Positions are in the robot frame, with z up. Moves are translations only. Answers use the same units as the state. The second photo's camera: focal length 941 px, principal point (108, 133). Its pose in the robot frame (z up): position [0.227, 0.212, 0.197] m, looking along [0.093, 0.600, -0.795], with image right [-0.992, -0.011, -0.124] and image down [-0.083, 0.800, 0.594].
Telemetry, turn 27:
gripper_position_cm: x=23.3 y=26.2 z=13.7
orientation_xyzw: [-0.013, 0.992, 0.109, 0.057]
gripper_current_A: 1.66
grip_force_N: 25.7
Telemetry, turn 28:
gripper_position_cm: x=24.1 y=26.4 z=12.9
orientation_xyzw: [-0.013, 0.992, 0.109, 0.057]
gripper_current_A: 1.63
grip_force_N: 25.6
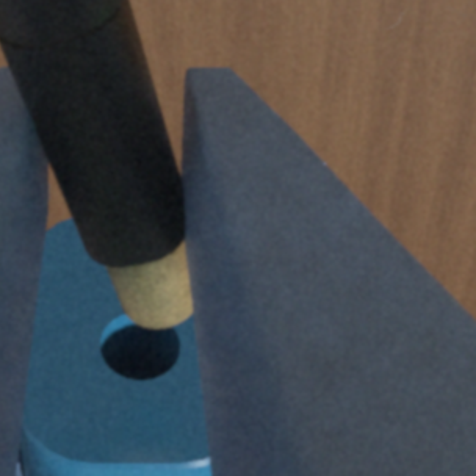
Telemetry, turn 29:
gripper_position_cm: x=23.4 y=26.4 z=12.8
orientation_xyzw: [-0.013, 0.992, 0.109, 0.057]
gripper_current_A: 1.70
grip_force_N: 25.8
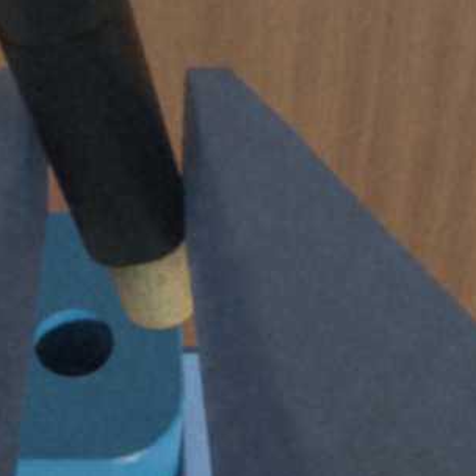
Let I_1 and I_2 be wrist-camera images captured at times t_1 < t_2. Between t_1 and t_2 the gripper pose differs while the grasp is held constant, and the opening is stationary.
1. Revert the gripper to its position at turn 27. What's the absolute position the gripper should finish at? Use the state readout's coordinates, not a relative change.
x=23.3 y=26.2 z=13.7

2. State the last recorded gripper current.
1.70 A
